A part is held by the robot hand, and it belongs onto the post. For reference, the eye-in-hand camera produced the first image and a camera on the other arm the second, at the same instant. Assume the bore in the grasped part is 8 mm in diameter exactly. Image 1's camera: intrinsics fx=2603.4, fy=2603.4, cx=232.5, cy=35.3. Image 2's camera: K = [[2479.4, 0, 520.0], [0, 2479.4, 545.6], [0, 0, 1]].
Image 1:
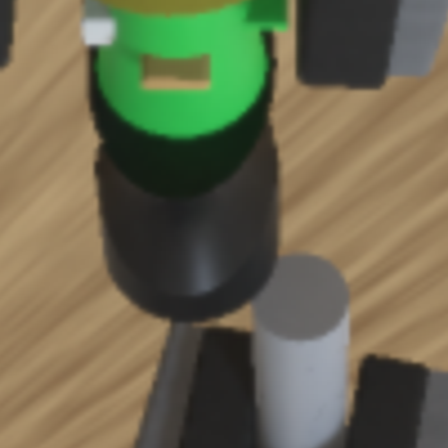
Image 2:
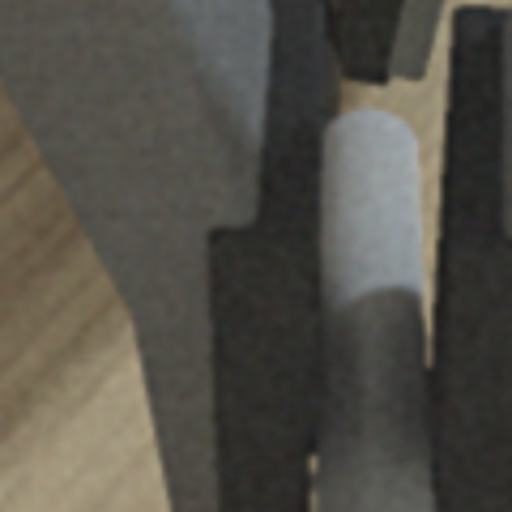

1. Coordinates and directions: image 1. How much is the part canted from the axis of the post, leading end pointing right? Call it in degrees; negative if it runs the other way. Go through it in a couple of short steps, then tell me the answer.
Leading end at [191, 246]
30 mm back along its center line: [180, 38]
If it were straight, that would be at [173, 45]
The difference has a component of 7.2 px right
At about 14.57 px/mm, that's 7.2 / 14.57 = 0.5 mm
Its back end leans asin(0.5 / 30) = 1° that way, so its leading end points left
Answer: -1
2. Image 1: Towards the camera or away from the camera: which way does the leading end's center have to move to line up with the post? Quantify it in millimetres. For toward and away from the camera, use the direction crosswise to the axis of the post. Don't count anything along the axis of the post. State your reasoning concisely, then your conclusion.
Image 1: leading end at [191, 246], post at [300, 296]
Image 2: leading end at [250, 160], post at [368, 152]
Let g be the gap along the axis, d the offset away from image 1's camera, and s the offset to the right in image 1
s ≈ -8.3 mm
In image 1 it looks 4.0 mm out along the axis: 0.44 g + 0.9 d + 0.04 s = 4.0
In image 2 it looks -0.6 mm out along the axis: 0.55 g - 0.8 d - 0.24 s = -0.6
Solving: g = 1.3 mm, d = 4.2 mm
Answer: towards, 4.2 mm
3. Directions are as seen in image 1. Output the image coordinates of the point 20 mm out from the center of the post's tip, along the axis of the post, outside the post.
[298, 172]
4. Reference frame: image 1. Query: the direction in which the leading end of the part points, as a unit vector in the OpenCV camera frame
[0.01, 0.54, 0.84]
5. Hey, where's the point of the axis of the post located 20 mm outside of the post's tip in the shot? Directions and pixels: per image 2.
[366, 15]
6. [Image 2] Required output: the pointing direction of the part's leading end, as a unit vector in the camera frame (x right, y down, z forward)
[0.04, 0.66, -0.75]
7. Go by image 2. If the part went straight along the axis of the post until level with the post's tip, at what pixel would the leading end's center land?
[249, 171]
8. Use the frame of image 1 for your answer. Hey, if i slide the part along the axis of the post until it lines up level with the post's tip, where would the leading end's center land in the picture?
[192, 254]
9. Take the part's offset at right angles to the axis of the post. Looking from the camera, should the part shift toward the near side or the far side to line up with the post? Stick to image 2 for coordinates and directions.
Near side
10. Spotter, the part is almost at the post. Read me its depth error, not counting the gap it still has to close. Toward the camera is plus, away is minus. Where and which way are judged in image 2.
-2.0 mm
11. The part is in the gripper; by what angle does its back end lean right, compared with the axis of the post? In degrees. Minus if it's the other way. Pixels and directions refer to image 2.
1
